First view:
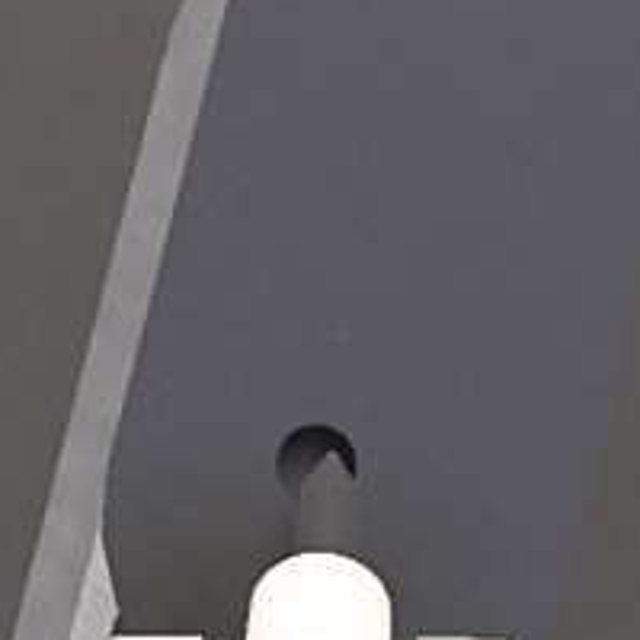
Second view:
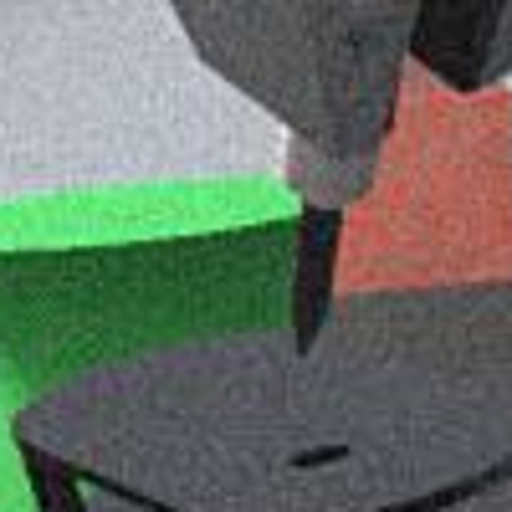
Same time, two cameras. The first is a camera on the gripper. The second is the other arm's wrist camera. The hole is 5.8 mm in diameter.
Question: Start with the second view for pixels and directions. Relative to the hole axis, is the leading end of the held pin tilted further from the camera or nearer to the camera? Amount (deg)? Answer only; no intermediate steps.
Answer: Further, 30 degrees

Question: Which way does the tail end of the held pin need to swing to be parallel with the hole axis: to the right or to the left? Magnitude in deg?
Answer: Left, 16 degrees

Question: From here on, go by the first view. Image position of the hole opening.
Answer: (316, 463)

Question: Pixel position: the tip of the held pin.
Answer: (332, 455)

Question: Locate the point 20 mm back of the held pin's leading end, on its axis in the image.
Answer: (320, 612)

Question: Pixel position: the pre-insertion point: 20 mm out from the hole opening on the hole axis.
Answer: (328, 430)

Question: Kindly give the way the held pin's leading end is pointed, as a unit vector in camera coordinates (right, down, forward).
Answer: [-0.01, -0.51, 0.86]

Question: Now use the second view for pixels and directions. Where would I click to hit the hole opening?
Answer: (319, 456)

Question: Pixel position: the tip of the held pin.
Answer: (302, 355)

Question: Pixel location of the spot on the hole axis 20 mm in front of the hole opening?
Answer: (264, 242)

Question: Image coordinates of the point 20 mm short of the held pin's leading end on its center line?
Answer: (325, 176)

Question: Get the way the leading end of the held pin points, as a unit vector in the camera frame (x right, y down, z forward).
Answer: [-0.16, 0.60, 0.78]

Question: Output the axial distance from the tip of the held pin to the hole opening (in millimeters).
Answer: 9.4 mm

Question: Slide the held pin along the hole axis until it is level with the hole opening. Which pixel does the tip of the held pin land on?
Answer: (327, 454)

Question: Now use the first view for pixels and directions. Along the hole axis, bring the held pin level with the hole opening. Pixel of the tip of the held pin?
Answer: (326, 469)

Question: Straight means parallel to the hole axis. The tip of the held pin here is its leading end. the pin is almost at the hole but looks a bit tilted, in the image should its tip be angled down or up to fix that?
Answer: its tip should be angled down.

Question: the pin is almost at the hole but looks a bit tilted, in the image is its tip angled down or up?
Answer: its tip is angled up.
